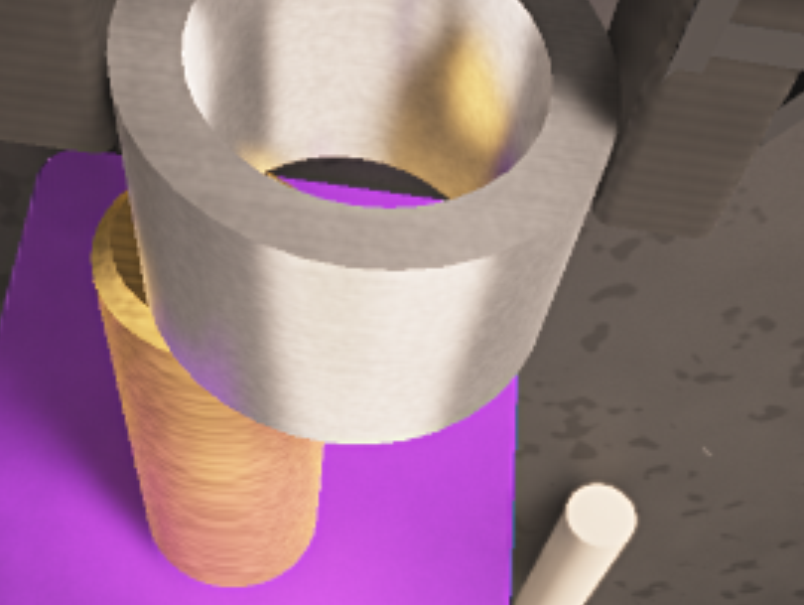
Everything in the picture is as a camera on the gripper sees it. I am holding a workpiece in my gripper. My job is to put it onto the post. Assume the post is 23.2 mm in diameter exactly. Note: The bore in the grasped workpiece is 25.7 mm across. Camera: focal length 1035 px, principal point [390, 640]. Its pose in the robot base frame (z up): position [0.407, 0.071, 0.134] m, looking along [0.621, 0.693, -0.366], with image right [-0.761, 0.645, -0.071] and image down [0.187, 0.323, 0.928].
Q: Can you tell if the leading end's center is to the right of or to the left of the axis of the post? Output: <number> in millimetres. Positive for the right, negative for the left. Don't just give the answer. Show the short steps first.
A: Leading end at [348, 270], post at [216, 242]
Gap along the axis ≈ 3.2 mm
Pushed straight on, it lands at [345, 294]
Its miss has a component of 129.7 px to the right
Scale that way ≈ 10.95 px/mm
Offset = 129.7 / 10.95 = 11.8 mm
So: 11.8

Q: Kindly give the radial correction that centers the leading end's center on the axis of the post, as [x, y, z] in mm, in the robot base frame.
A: [8.4, -8.9, -3.9]

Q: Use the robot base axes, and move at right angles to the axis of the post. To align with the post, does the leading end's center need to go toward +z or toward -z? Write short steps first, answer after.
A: Move to the right ≈ -11.8 mm, along [-0.68, 0.72, -0.09]
Move further from the camera ≈ 5.0 mm, along [0.06, -0.07, -1.00]
z: -11.8 × -0.09 + 5.0 × -1.0 = -3.9 mm
So: -z

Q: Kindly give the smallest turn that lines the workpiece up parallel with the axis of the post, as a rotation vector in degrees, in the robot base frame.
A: [1, -1, 0]

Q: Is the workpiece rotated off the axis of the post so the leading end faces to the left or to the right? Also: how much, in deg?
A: 0°

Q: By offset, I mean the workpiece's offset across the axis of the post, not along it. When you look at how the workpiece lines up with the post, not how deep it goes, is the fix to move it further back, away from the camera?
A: Yes

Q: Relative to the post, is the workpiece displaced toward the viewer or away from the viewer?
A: Toward the viewer

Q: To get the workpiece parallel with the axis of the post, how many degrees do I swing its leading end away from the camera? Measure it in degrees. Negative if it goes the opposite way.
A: -1

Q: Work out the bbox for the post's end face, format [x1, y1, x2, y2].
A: [110, 162, 320, 328]

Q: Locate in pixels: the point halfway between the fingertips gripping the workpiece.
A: [365, 113]

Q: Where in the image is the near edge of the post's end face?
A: [212, 328]

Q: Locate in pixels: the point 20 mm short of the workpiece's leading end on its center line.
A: [368, 79]

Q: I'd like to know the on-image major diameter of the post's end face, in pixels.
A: 210 px

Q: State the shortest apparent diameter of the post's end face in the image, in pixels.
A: 164 px

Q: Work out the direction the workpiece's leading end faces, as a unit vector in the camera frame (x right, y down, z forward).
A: [-0.11, 0.34, 0.93]
